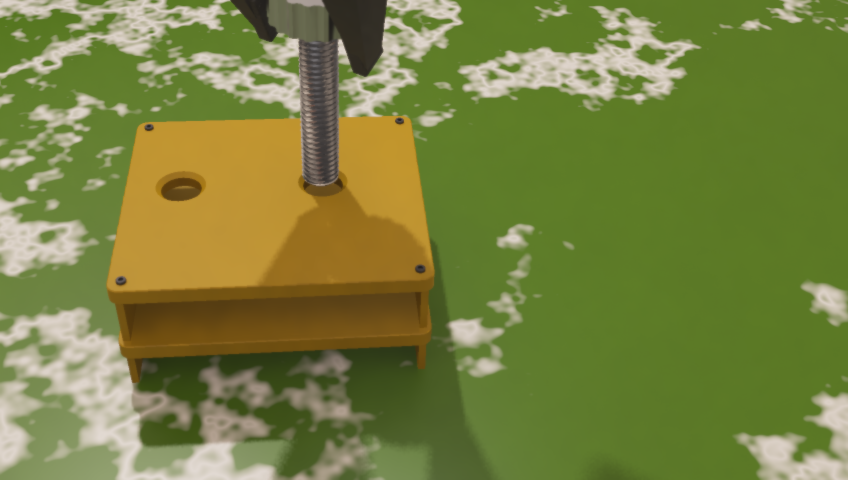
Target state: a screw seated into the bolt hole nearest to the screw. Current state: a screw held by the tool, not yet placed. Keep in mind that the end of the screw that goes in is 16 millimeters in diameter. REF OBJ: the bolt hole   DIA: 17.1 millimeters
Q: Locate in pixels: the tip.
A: x=320, y=175

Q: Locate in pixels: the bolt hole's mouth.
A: x=322, y=181

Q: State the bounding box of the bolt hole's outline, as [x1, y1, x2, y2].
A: [303, 169, 342, 193]

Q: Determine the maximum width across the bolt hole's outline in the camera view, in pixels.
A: 40 px

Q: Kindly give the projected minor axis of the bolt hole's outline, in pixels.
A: 24 px

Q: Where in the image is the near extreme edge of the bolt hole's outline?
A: x=323, y=193

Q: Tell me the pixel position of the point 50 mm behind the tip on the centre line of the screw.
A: x=319, y=76

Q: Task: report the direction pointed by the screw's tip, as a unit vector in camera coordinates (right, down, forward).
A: [-0.05, 0.75, 0.66]

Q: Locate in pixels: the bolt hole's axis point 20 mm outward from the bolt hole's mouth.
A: x=321, y=143

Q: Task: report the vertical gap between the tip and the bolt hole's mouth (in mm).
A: 1 mm

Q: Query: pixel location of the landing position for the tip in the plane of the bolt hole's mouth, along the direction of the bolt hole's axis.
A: x=320, y=178

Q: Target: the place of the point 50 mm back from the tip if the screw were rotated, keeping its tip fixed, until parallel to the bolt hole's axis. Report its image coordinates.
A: x=316, y=75

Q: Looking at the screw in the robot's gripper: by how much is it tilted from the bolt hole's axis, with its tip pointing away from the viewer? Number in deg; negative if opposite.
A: 2

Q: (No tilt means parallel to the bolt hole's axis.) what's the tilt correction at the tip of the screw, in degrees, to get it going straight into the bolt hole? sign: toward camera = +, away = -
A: +2°

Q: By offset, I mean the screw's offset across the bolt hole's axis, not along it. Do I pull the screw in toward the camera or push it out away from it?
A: Pull it in toward the camera, 2 mm.

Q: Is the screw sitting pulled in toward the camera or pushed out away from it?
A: Pushed out away from the camera, 2 mm.
